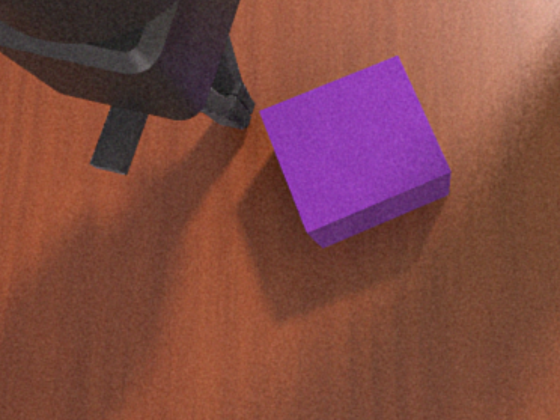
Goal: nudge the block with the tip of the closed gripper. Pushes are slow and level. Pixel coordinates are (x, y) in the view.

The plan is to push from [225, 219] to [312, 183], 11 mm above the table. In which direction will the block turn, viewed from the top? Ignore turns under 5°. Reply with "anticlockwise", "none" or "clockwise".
none
